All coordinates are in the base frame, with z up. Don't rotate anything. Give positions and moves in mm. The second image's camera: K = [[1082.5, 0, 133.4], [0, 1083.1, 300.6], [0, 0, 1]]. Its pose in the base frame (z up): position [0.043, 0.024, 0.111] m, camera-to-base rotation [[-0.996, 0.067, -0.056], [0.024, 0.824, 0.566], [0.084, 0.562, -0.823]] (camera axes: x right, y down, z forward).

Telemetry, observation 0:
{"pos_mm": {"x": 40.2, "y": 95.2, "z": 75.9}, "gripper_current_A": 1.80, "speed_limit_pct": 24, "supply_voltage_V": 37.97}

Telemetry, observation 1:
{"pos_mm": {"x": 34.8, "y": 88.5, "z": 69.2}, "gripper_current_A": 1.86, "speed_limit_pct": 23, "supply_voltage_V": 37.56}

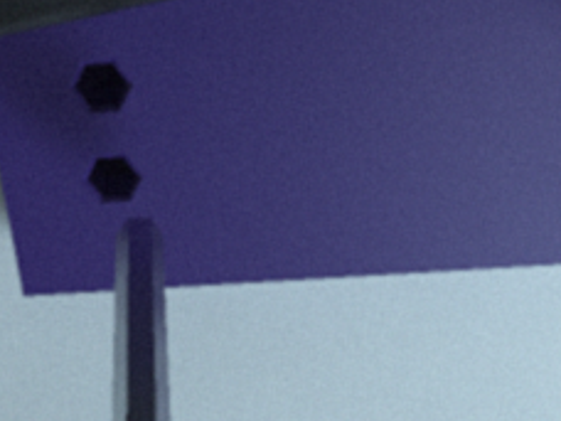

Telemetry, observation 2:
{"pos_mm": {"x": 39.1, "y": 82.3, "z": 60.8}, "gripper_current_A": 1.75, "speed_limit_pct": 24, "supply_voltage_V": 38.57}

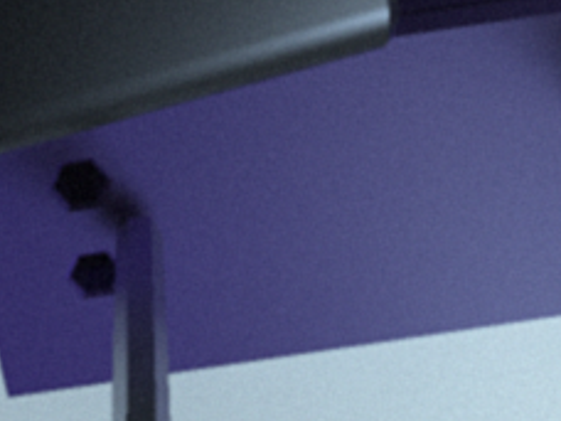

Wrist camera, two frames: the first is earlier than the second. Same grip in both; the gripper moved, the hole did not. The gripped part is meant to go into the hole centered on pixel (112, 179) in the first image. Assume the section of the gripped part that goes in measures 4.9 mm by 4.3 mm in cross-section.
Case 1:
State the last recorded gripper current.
1.75 A
